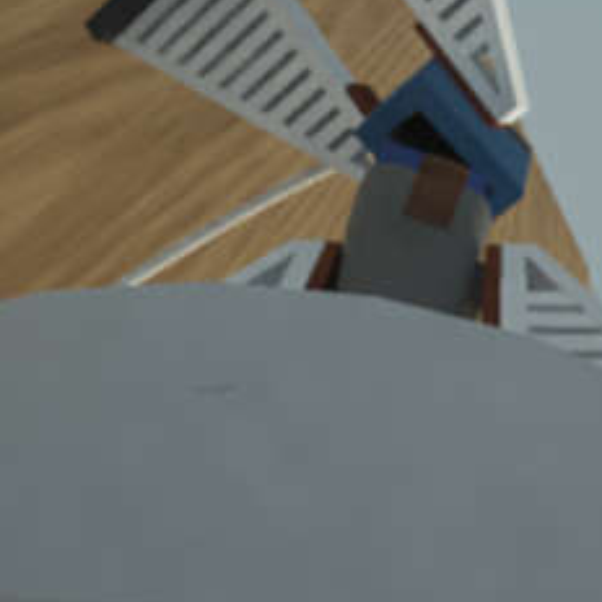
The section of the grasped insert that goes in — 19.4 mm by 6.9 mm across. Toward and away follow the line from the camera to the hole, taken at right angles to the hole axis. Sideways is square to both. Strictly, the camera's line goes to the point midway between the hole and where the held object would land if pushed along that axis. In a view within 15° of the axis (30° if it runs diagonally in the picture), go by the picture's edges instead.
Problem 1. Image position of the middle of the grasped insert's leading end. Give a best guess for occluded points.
[430, 173]

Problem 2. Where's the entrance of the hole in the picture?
[439, 163]

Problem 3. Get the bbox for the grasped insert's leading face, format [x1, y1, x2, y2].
[376, 140, 484, 205]

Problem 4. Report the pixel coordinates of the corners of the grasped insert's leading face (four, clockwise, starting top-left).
[387, 140], [484, 174], [472, 205], [376, 172]

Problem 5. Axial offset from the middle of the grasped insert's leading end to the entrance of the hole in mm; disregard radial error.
2.0 mm

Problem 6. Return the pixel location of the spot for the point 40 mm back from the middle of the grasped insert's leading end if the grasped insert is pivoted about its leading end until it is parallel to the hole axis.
[383, 258]

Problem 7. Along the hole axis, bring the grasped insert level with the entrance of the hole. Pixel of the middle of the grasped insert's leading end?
[432, 169]

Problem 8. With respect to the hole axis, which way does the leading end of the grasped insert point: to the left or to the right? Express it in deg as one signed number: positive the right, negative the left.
-6

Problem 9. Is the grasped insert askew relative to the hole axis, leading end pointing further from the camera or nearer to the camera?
nearer

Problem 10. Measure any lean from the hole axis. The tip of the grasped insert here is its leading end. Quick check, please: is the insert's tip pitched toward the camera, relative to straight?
Yes

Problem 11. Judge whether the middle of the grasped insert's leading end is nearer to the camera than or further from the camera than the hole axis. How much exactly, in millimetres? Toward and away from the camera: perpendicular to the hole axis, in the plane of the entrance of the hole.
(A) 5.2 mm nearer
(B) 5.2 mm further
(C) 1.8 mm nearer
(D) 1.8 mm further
D

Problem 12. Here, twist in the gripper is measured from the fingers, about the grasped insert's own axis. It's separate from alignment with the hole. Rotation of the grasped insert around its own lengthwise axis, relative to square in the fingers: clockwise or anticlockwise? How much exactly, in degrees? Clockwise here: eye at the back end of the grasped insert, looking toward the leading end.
clockwise, 20°

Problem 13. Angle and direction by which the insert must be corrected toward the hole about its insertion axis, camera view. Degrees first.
28° clockwise

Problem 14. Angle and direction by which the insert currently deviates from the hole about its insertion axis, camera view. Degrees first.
28° counterclockwise
